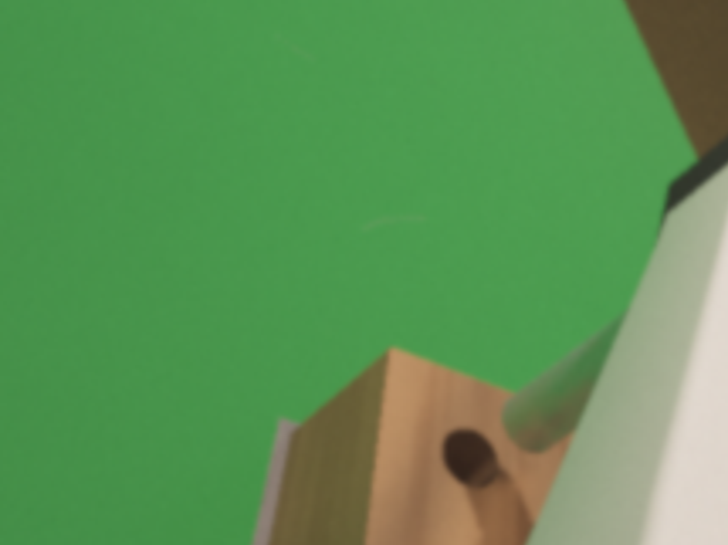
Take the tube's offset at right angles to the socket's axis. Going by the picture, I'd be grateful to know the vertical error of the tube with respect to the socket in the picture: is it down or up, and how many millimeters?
Down, 1 mm

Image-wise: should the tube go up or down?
Up

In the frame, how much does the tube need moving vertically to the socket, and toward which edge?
1 mm, toward the top edge
